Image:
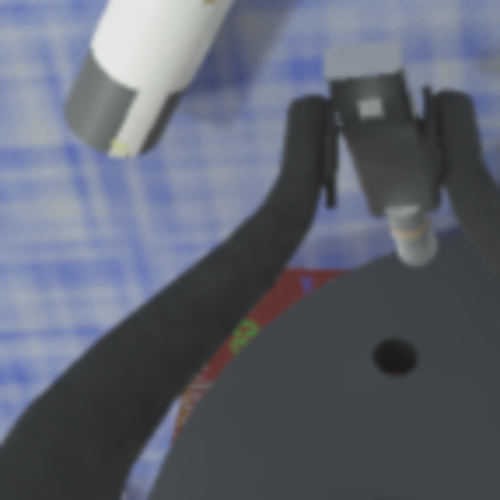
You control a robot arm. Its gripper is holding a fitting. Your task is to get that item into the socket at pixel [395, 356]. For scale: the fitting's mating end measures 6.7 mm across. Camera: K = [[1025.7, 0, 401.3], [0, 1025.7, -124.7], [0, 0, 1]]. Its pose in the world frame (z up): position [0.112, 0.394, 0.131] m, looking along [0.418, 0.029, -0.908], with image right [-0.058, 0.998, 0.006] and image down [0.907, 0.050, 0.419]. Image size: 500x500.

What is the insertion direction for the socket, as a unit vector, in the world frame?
[1.00, 0.00, 0.00]
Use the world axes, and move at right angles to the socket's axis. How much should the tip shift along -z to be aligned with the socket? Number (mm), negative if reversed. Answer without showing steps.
-12.9
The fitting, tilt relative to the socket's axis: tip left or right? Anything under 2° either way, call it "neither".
Right
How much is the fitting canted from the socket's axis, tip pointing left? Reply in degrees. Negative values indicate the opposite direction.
-9
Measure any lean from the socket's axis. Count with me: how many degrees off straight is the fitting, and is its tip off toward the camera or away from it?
24 degrees, away from the camera.
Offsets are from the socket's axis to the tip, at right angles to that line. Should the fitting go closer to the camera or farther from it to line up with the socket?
Closer
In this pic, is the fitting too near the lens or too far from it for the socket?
Too far
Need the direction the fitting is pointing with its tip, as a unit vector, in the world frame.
[0.90, 0.19, -0.38]
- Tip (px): (417, 247)
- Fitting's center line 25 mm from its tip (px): (398, 183)
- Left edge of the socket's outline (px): (373, 354)
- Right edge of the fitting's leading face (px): (436, 247)
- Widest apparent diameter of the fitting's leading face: 39 px
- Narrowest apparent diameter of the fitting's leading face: 37 px
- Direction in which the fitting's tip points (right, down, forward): [0.13, 0.67, 0.73]
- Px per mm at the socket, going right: 6.0
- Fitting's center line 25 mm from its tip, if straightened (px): (427, 132)
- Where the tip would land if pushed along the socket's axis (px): (413, 296)
